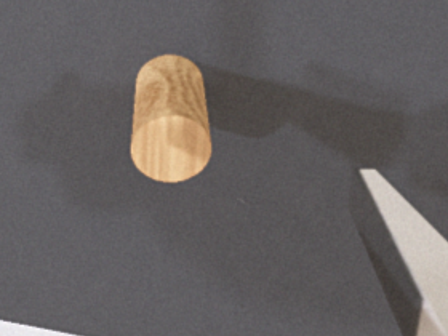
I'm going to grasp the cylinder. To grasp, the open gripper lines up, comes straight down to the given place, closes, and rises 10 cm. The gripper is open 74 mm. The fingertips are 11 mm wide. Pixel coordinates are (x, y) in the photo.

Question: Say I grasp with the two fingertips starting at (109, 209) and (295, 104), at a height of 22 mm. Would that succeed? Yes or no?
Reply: No
